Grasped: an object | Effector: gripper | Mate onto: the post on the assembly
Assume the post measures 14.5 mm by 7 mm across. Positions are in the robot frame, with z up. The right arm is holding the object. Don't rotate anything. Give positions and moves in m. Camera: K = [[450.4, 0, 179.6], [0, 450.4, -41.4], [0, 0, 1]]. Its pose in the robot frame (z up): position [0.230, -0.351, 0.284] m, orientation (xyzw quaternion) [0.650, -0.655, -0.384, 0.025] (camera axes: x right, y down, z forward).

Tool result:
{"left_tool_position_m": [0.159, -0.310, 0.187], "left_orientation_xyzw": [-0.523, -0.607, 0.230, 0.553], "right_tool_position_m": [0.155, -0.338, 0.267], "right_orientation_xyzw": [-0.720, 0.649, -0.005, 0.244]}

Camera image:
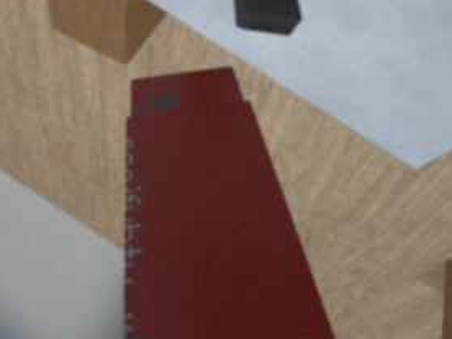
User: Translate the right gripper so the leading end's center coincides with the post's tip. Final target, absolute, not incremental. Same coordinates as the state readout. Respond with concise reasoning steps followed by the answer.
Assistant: Now at [0.155, -0.338, 0.267]
Move by [0.008, -0.014, -0.020]
x: 0.155 + 0.008 = 0.163
y: -0.338 - 0.014 = -0.352
z: 0.267 - 0.020 = 0.247
So: [0.163, -0.352, 0.247]
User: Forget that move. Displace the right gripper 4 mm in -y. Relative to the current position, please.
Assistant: [0.000, -0.004, 0.000]
